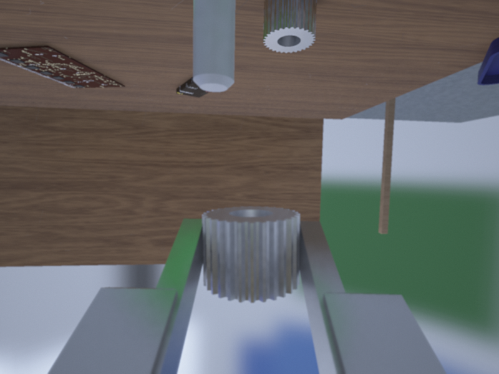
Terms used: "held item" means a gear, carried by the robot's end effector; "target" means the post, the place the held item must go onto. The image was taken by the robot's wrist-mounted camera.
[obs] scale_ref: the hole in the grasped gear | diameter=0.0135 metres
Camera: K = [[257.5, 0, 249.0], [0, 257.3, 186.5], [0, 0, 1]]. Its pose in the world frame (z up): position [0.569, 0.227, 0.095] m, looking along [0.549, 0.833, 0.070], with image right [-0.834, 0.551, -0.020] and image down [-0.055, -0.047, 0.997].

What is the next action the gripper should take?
Move the gear 11.9 mm to the left and 1.4 mm further from the camera. Then guide it straight on.
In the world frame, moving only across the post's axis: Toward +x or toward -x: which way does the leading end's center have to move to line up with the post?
+x
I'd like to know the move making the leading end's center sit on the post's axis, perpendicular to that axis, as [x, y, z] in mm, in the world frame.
[10.3, -6.1, 0.0]
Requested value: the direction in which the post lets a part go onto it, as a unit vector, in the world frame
[0.00, 0.00, -1.00]
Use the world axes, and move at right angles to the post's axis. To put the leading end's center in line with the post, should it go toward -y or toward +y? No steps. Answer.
-y
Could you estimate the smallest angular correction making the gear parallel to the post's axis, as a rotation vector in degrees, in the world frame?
[1, 1, 0]
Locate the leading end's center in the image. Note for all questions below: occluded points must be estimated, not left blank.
(250,213)
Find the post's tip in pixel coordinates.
(213,87)
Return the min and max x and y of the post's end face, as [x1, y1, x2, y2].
[199, 83, 227, 91]
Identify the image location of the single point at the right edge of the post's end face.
(227,88)
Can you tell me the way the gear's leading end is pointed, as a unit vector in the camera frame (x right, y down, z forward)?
[-0.01, -1.00, -0.07]
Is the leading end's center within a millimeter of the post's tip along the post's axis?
no
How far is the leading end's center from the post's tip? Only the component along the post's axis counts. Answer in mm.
37.7 mm
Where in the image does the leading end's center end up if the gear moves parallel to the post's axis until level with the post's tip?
(253,88)
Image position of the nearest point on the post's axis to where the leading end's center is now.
(212,211)
